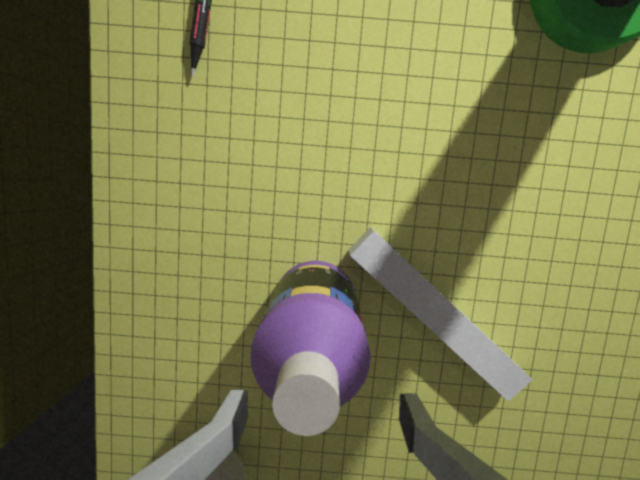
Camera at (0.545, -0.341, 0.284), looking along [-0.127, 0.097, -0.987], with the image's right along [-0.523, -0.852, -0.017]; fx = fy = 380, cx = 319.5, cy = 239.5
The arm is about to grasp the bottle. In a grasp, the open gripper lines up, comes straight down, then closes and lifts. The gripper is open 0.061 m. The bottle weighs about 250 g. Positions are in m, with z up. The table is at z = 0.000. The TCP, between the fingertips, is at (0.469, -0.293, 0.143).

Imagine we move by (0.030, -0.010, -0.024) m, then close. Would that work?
No

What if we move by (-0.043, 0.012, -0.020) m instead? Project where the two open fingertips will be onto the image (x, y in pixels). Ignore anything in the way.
(286, 461) and (414, 464)

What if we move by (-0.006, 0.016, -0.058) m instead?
(251, 365) and (359, 367)
